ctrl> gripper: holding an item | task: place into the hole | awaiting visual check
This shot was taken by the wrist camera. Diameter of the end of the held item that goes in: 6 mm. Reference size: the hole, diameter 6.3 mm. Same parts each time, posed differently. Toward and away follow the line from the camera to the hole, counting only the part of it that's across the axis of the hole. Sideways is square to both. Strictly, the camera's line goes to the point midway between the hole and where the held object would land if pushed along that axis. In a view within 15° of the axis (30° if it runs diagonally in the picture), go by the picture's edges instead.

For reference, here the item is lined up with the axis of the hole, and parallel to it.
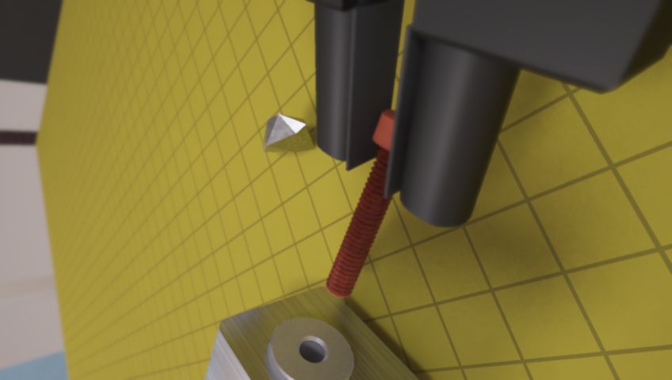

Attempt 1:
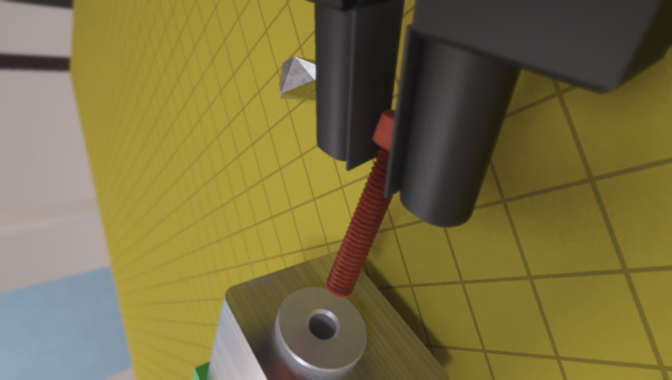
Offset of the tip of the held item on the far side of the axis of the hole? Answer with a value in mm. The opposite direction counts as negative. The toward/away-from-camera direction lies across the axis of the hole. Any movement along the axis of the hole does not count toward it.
3.7
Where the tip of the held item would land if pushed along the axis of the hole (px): (327, 310)

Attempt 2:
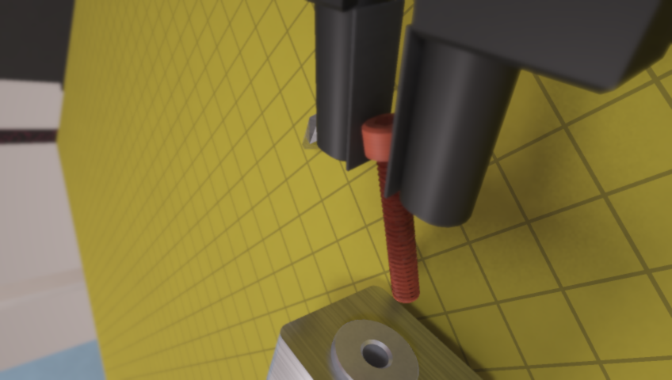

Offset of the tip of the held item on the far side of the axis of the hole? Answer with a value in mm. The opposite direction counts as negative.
2.6

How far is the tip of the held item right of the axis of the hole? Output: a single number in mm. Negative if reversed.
0.2
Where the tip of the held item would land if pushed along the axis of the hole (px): (380, 346)

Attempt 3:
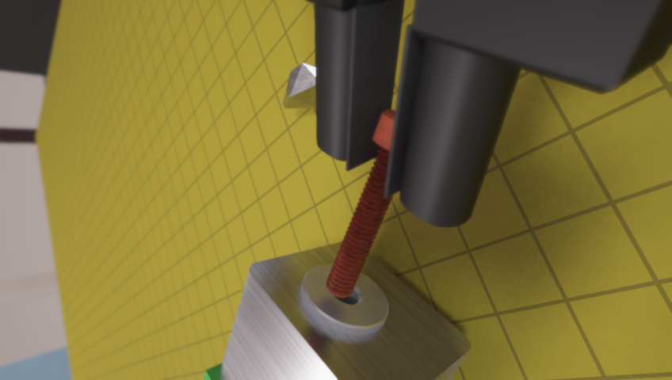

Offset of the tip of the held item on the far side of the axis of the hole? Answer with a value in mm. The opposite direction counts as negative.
-3.8

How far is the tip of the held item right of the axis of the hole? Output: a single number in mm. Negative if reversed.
-2.0
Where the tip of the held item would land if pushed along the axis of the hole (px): (334, 298)

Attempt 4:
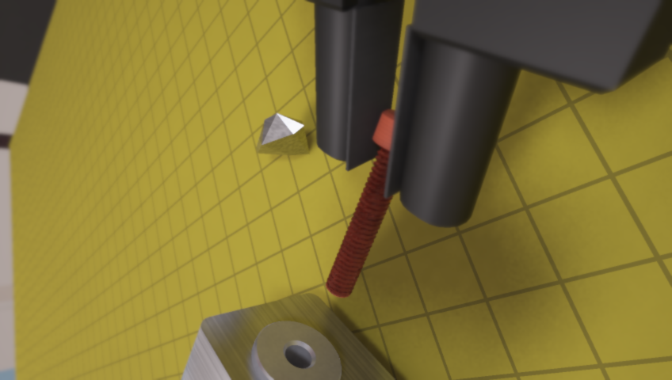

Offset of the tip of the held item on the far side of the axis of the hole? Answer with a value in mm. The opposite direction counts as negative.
3.3

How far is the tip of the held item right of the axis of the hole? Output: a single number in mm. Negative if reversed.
1.2
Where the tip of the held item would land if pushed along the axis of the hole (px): (309, 347)

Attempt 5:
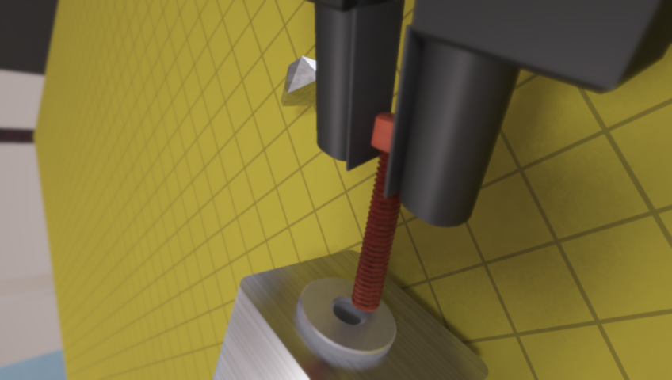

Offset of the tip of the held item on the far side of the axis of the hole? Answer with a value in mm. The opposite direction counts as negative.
3.6

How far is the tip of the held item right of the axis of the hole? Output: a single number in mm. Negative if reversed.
2.3
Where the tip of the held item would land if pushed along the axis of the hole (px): (363, 305)

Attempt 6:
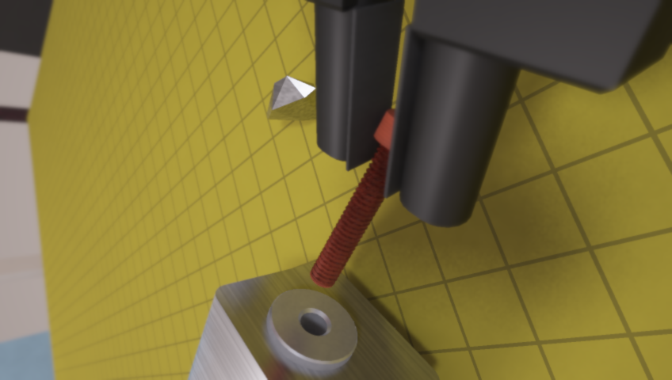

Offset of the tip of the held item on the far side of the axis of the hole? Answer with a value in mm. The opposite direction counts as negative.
2.8

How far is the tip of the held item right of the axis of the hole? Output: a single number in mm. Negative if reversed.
-2.7
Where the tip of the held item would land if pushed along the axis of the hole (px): (308, 307)

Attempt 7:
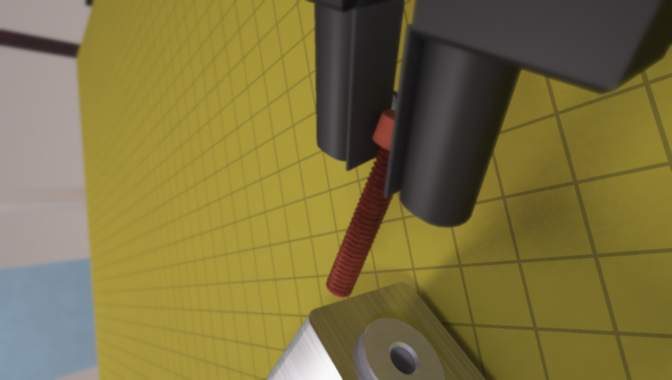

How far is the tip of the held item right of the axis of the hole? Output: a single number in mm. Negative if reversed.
-19.6
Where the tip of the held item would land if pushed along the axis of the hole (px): (326, 305)
